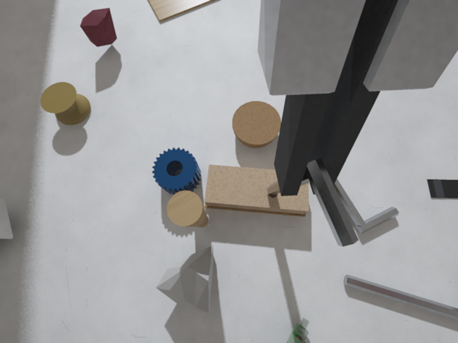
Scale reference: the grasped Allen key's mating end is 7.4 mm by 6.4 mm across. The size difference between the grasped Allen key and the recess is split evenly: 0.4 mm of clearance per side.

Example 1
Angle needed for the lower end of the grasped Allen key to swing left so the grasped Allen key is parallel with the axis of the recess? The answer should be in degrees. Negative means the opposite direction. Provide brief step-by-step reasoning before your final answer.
Lower end at (271, 190)
50 mm back along its center line: (291, 181)
If it were straight, that would be at (284, 168)
The difference has a component of 6.3 px right
At about 1.95 px/mm, that's 6.3 / 1.95 = 3.2 mm
Its back end leans asin(3.2 / 50) = 4° that way, so its lower end points left
Final answer: -4
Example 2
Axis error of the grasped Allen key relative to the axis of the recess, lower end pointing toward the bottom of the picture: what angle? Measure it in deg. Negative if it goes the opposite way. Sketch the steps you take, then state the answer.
Lower end at (271, 190)
50 mm back along its center line: (291, 181)
If it were straight, that would be at (284, 168)
The difference has a component of 12.3 px toward the bottom of the picture
At about 1.86 px/mm, that's 12.3 / 1.86 = 6.6 mm
Its back end leans asin(6.6 / 50) = 8° that way, so its lower end points toward the top of the picture
Final answer: -8
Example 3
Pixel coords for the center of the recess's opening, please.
(272, 192)
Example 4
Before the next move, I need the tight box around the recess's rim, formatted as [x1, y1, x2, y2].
[267, 187, 277, 198]
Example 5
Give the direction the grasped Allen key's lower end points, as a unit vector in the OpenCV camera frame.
[-0.03, 0.17, 0.99]
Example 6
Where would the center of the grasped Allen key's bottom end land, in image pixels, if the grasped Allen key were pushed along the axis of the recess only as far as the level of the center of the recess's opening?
(271, 190)
